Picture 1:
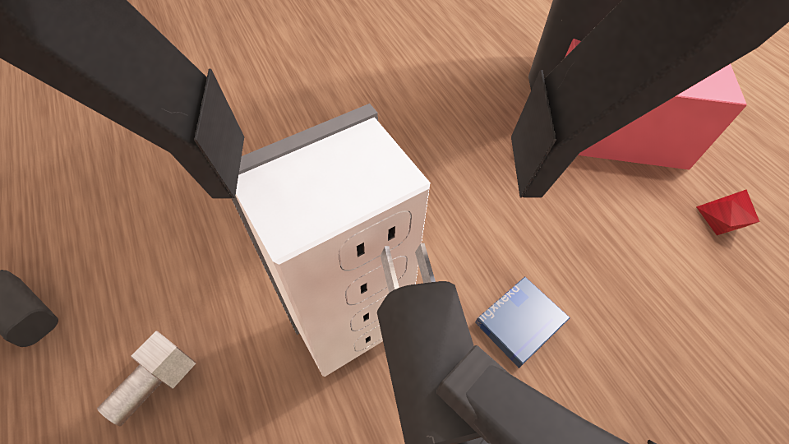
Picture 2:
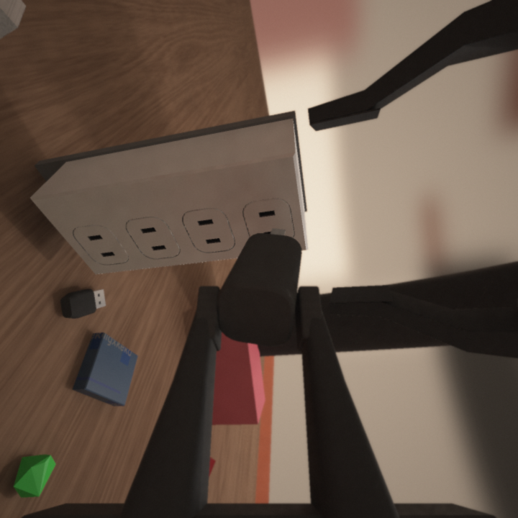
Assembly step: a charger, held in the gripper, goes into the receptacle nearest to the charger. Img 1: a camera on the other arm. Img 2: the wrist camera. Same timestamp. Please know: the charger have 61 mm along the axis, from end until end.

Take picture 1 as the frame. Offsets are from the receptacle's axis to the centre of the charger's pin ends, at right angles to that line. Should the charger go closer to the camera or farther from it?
Farther

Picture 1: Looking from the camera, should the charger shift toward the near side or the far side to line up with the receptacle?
Far side

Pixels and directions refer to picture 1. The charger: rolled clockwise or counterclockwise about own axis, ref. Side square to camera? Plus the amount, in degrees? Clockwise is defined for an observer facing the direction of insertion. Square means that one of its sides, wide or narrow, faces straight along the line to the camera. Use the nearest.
Clockwise, 22.1°

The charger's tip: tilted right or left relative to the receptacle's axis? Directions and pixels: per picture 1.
Right

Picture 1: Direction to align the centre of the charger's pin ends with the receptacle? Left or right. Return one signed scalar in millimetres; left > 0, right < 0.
5.8

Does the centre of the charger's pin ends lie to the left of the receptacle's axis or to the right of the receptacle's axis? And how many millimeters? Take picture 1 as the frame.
Right, 5.8 mm

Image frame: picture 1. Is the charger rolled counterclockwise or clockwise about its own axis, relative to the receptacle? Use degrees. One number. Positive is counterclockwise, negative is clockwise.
-12.2
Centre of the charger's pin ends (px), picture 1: (402, 248)
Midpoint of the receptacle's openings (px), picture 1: (376, 241)
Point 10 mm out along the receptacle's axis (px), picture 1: (391, 263)
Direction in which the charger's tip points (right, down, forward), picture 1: [-0.22, -0.85, 0.47]
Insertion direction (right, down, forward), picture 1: [-0.54, -0.71, 0.45]
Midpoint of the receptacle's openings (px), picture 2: (269, 224)
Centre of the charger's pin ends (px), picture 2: (278, 242)
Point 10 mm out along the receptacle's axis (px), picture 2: (268, 237)
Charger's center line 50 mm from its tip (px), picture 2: (260, 298)
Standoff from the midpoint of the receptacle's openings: 8.7 mm
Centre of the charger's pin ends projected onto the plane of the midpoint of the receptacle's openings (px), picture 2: (278, 230)
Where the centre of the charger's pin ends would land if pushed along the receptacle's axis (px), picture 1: (388, 229)

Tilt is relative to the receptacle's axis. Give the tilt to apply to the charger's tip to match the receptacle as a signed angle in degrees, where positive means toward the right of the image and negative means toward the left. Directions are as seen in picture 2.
-7.4°
